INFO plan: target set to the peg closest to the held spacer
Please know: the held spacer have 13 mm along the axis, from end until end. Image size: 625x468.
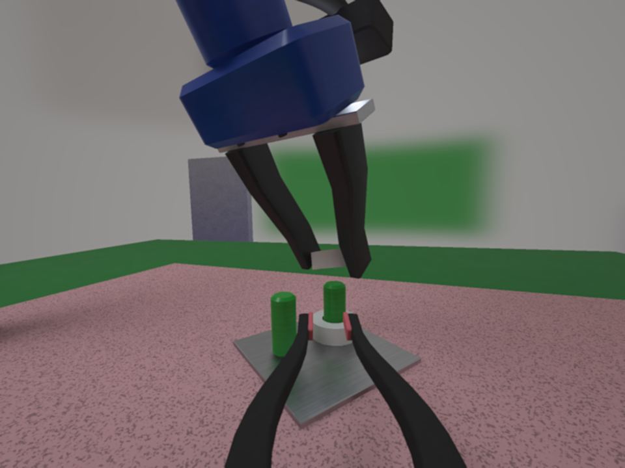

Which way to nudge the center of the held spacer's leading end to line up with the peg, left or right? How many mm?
Left, 1 mm
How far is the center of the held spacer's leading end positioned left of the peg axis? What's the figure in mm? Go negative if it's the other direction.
-1
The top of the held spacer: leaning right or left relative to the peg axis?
Left
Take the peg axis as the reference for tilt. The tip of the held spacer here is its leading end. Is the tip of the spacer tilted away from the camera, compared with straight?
No
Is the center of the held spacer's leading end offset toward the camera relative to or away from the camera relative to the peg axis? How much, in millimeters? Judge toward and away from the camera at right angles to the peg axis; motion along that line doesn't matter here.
Unclear from this view: probably between 3 mm toward and 9 mm away. I'd look again from closer, or from another side.
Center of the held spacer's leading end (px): (336, 267)
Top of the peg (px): (334, 283)
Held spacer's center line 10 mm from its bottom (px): (334, 254)
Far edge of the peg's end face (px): (334, 280)
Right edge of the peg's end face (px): (343, 283)
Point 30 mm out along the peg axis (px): (334, 244)
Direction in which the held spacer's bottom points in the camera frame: [0.10, 0.99, -0.13]
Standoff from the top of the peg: 11 mm
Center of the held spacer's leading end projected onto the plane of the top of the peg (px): (336, 280)
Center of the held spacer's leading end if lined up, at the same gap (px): (334, 269)
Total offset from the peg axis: 7 mm
